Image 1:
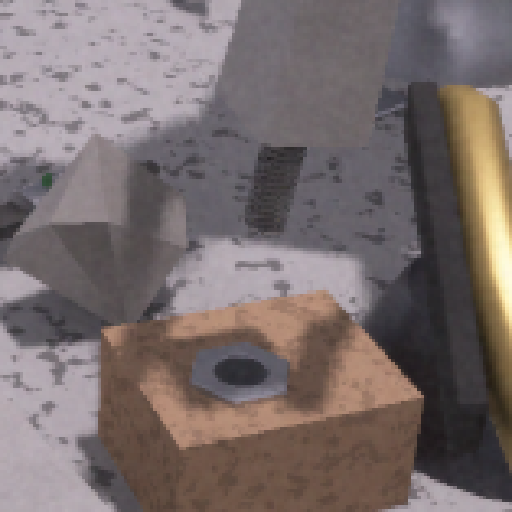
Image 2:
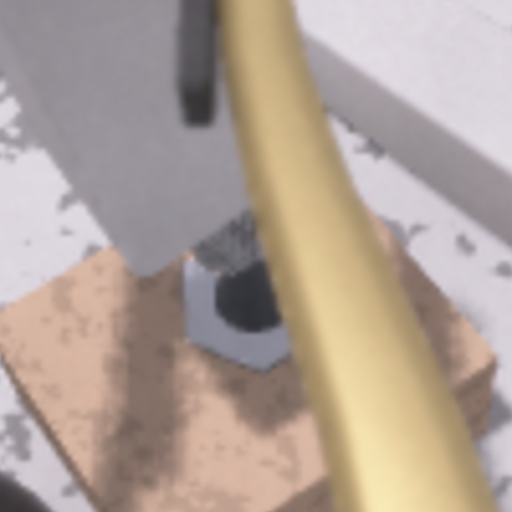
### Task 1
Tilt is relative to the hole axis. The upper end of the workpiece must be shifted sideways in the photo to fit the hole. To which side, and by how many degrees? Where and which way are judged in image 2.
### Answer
Right, 9°
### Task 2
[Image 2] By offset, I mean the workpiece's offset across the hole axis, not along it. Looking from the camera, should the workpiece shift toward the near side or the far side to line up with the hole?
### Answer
Far side
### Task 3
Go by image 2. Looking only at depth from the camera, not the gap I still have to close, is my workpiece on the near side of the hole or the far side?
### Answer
It's on the near side.
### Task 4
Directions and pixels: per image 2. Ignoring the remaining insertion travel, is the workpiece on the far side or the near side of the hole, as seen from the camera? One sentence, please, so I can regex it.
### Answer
It is on the near side.
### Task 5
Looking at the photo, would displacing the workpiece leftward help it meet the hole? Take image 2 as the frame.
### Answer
No
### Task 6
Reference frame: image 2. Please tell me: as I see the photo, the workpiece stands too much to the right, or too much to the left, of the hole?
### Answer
Too much to the left
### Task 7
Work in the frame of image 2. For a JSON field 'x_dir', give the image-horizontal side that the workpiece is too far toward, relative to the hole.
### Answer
left
